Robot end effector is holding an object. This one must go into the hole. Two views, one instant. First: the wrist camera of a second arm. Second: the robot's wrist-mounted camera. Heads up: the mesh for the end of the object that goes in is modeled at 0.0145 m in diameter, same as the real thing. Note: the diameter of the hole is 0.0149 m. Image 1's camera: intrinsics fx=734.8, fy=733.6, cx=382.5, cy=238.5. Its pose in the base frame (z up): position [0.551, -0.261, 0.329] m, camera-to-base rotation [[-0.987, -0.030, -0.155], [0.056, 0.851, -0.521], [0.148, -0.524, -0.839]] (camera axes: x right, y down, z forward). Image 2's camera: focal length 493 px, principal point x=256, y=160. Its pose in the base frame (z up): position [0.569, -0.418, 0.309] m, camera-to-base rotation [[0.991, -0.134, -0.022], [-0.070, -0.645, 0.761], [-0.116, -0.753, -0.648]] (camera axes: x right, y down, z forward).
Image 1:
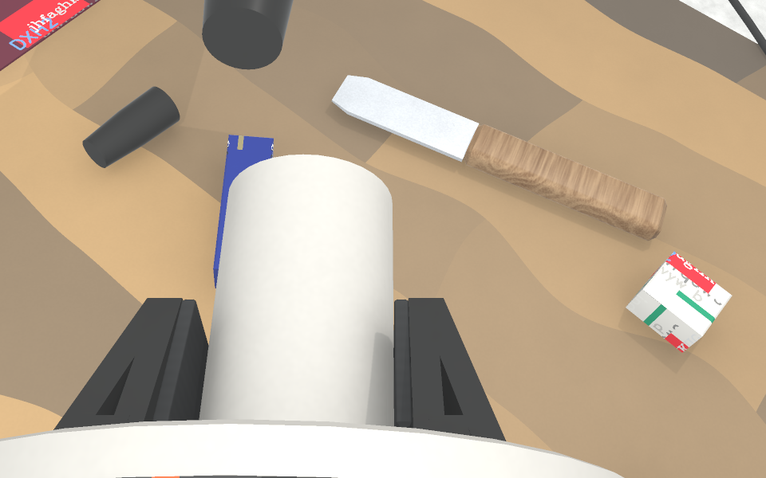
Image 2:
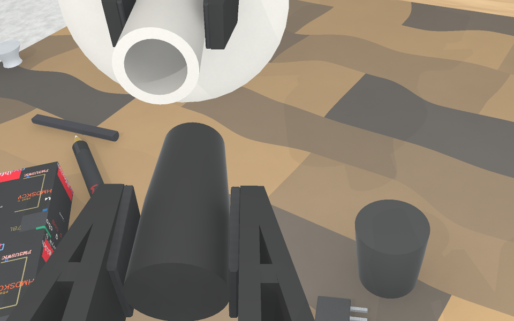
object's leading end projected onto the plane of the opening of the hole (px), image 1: x=219, y=206
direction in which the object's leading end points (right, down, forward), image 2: [-0.02, -0.68, 0.74]
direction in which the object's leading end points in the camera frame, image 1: [0.00, 0.83, -0.56]
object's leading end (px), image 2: x=194, y=146
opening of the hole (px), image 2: x=155, y=67
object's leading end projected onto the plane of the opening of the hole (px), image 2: x=204, y=71
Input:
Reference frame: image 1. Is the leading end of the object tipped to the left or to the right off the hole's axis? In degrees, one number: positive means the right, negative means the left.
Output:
0
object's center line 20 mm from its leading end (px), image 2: x=185, y=226
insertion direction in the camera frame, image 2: [-0.01, -0.63, 0.77]
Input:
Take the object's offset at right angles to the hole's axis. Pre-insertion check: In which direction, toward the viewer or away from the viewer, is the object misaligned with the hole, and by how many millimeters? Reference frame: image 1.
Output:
Away from the viewer, 3 mm
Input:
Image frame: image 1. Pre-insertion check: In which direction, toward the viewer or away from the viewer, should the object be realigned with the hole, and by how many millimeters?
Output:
Toward the viewer, 3 mm
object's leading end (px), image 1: x=242, y=39
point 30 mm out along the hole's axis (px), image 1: x=321, y=33
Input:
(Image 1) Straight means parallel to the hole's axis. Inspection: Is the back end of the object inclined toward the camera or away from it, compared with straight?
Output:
The back end is inclined 3° away from the camera.
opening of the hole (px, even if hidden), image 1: x=310, y=203
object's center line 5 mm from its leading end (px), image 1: x=245, y=17
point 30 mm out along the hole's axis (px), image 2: x=133, y=145
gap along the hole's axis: 29 mm
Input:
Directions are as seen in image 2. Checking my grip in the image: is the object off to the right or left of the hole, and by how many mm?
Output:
Right, 11 mm
